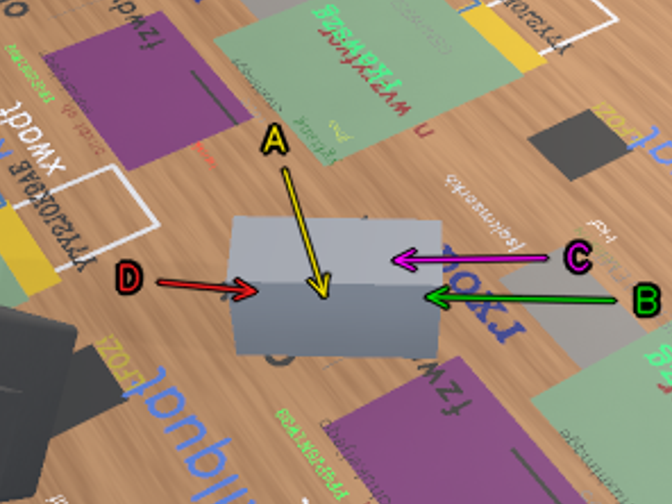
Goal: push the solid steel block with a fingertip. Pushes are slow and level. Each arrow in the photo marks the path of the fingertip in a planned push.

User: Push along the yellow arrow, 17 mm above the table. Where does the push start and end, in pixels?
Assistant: From (284, 169) to (323, 295)

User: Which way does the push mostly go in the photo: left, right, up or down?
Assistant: down

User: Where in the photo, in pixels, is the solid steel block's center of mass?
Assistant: (337, 288)

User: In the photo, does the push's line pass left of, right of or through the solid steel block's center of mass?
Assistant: Left of it

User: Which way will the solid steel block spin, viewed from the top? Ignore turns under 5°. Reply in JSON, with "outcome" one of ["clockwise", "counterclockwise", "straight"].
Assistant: {"outcome": "counterclockwise"}
